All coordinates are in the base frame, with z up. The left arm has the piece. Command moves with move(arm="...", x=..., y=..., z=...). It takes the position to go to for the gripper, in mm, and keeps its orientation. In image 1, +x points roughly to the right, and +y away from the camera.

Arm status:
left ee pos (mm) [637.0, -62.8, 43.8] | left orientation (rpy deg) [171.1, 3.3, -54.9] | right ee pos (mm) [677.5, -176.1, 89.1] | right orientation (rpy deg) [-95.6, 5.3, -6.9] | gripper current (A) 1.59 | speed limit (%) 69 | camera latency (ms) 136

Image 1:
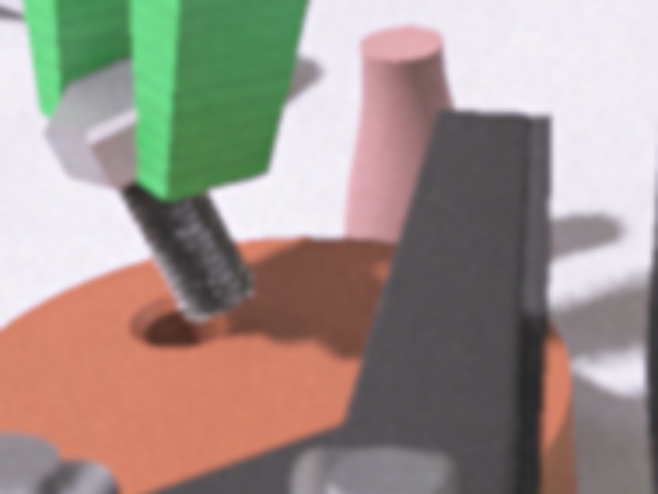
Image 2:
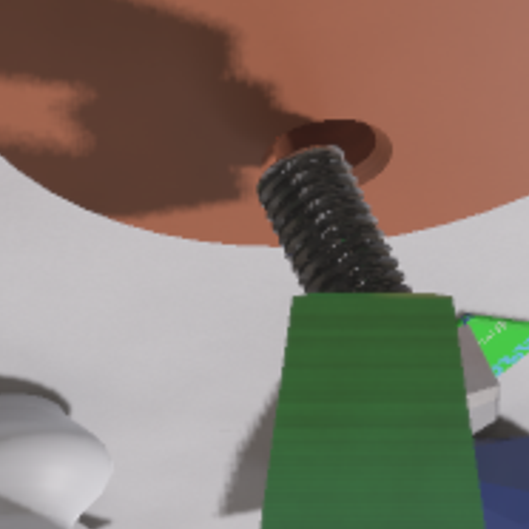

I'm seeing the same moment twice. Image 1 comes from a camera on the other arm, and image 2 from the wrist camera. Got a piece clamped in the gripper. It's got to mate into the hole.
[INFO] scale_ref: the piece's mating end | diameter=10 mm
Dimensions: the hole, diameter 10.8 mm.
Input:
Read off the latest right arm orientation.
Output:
[-95.6, 5.3, -6.9]
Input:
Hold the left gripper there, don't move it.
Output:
move(arm="left", x=637.0, y=-62.8, z=43.8)
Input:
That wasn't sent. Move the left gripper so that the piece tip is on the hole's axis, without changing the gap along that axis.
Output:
move(arm="left", x=632.3, y=-62.0, z=43.8)
